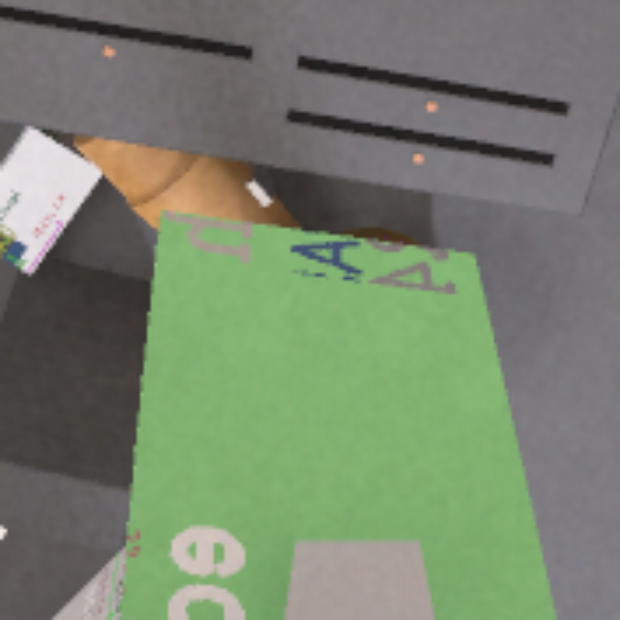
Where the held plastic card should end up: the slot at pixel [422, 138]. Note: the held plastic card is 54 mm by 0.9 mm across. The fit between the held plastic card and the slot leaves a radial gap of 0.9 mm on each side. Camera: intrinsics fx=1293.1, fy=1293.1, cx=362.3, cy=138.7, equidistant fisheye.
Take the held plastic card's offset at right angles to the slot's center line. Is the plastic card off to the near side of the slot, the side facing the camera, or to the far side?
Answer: near

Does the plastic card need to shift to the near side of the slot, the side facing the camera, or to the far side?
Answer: far

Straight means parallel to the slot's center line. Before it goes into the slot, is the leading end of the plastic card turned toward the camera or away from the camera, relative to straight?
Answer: toward

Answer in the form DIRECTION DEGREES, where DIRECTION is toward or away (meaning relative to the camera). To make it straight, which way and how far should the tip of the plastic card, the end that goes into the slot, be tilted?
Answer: away 4

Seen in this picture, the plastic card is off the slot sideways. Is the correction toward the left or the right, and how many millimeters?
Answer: Toward the right, 20.6 mm

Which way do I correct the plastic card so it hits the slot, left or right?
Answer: right

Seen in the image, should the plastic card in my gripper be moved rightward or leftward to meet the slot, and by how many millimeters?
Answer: Rightward, 20.6 mm
